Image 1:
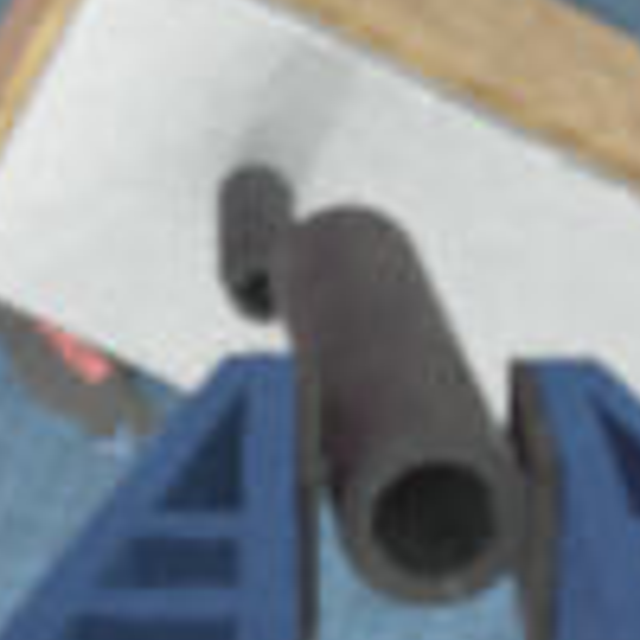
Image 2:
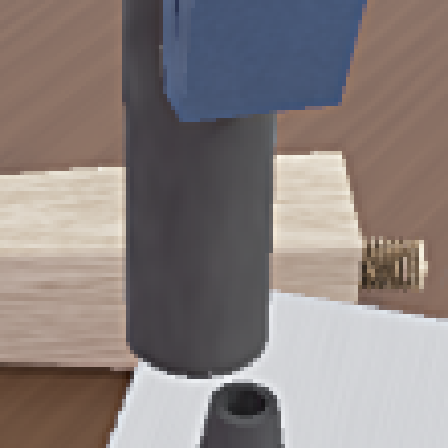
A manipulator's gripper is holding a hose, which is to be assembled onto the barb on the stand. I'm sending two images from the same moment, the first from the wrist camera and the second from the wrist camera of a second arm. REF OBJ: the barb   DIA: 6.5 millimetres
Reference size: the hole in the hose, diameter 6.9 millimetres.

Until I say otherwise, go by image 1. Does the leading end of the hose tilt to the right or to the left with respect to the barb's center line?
left
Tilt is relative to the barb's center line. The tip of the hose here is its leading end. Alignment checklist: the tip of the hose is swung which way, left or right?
left
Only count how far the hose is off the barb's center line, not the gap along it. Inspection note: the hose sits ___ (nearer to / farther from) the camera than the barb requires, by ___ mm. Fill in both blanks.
Nearer to, 1.1 mm
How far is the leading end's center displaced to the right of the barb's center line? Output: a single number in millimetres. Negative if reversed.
5.8
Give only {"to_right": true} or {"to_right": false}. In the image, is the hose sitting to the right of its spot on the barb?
{"to_right": true}
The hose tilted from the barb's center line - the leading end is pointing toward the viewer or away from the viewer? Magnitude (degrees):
1 degree toward
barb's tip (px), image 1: [263, 292]
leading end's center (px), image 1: [345, 273]
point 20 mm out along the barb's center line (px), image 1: [274, 405]
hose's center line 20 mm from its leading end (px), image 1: [387, 387]
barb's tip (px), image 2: [244, 402]
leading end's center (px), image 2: [196, 339]
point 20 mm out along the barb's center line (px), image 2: [256, 170]
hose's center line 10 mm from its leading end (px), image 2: [198, 222]
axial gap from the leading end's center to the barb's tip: 1.9 mm
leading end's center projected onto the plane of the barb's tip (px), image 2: [196, 360]
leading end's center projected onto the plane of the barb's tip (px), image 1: [344, 264]
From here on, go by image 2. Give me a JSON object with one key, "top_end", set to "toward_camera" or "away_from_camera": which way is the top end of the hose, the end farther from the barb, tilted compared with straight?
{"top_end": "away_from_camera"}
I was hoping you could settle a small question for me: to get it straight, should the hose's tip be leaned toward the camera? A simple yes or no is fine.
No
